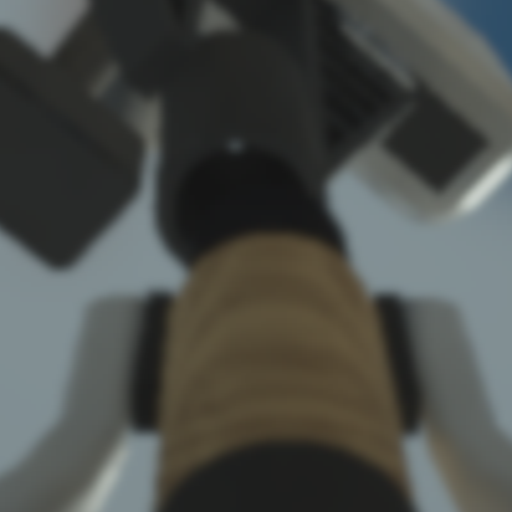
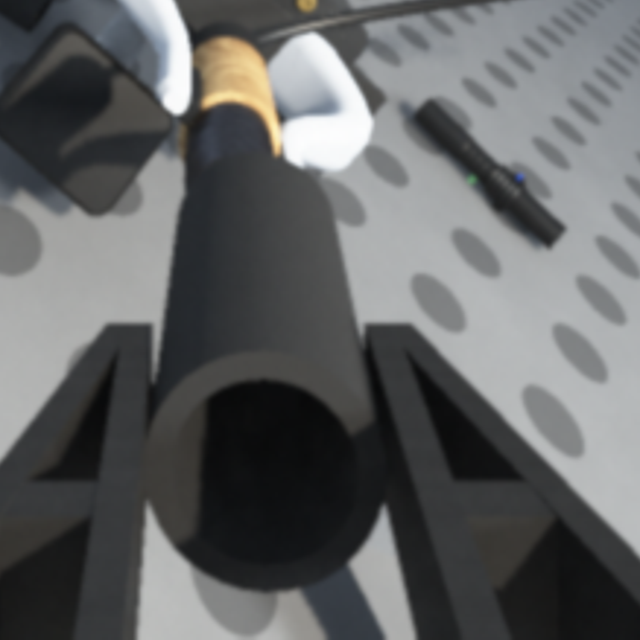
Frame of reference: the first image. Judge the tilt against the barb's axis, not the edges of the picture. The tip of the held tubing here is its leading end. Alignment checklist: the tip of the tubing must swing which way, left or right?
left

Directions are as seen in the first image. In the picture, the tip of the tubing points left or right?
right

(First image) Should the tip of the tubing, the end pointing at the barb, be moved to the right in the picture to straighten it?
No

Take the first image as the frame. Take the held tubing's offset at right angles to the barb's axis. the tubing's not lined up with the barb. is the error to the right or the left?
to the left

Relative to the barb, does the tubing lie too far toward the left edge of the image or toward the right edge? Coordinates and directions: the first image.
It lies too far toward the left edge.

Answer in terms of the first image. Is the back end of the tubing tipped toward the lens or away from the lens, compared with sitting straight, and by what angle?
Toward the lens, 2°

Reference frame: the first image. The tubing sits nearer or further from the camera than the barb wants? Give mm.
Further, 5.5 mm.

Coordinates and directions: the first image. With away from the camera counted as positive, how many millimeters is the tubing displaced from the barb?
5.5 mm
